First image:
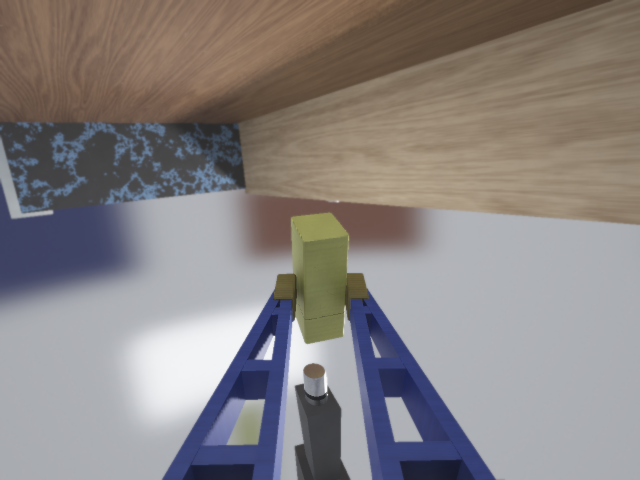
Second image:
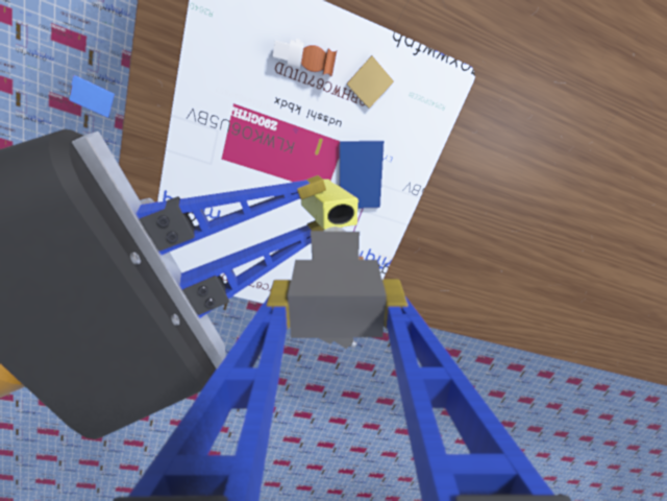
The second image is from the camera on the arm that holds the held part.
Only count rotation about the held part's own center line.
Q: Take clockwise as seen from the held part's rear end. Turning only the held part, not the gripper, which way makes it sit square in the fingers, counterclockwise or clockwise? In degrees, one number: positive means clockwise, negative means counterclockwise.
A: 0

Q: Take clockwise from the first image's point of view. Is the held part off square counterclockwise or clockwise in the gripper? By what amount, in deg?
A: 0°

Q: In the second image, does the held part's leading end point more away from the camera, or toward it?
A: away

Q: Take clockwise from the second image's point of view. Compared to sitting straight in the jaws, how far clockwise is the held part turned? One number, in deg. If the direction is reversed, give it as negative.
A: 0
